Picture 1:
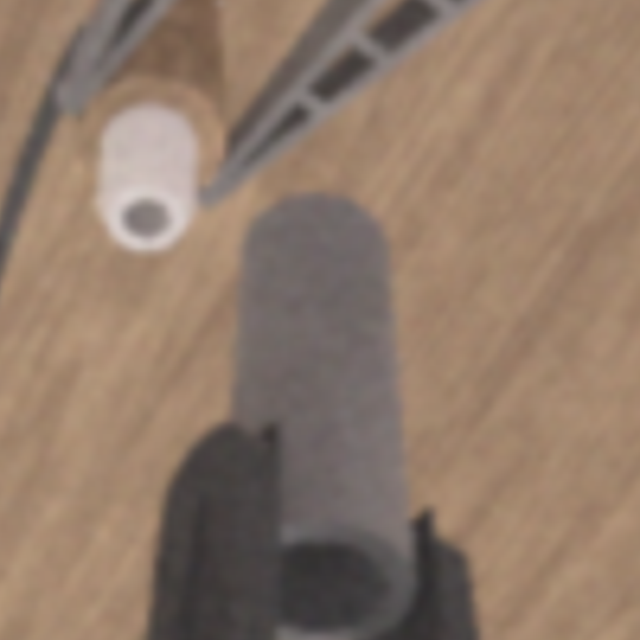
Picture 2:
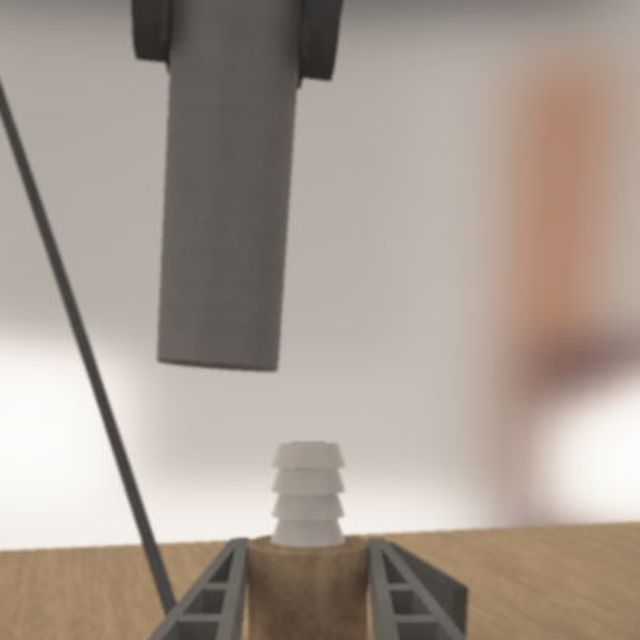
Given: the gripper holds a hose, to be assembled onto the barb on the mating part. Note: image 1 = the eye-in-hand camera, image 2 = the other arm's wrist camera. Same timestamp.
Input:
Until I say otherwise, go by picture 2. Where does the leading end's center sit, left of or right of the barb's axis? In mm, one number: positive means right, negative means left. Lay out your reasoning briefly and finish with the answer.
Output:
Leading end at (217, 367), barb at (308, 442)
Gap along the axis ≈ 11.7 mm
Pushed straight on, it lands at (218, 447)
Its miss has a component of 89.3 px left
Scale that way ≈ 6.34 px/mm
Offset = 89.3 / 6.34 = 14.1 mm
=> -14.1
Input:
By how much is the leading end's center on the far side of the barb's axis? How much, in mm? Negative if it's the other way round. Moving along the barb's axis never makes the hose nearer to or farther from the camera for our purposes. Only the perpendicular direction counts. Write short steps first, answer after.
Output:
Picture 2: leading end at (217, 367), barb at (308, 442)
Picture 1: leading end at (315, 254), barb at (146, 219)
Let g be the gap along the axis, d the offset away from picture 2's camera, and s the offset to the right in picture 2
s ≈ -14.1 mm
In picture 2 it looks 10.9 mm out along the axis: 1.0 g + 0.05 d = 10.9
In picture 1 it looks 3.4 mm out along the axis: 0.59 g + 0.66 d - 0.46 s = 3.4
Solving: g = 11.7 mm, d = -15.1 mm
=> -15.1
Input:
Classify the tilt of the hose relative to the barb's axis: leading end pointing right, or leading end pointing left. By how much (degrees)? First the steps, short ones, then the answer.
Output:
Leading end at (217, 367)
30 mm back along its center line: (229, 151)
If it were straight, that would be at (214, 149)
The difference has a component of 15.1 px right
At about 7.1 px/mm, that's 15.1 / 7.1 = 2.1 mm
Its tail end leans asin(2.1 / 30) = 4° that way, so its leading end points left
=> Left, 4 degrees
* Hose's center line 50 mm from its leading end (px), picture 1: (317, 567)
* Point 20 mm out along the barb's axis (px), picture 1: (142, 321)
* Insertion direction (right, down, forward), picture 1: [-0.07, -0.54, 0.84]
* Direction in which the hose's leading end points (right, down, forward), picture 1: [-0.01, -0.52, 0.86]
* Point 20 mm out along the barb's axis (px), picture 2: (308, 318)
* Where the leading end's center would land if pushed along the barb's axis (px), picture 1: (309, 196)
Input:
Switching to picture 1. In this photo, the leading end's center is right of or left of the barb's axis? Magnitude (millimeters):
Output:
Right, 20.5 mm
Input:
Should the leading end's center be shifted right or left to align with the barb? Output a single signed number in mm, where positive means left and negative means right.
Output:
20.5
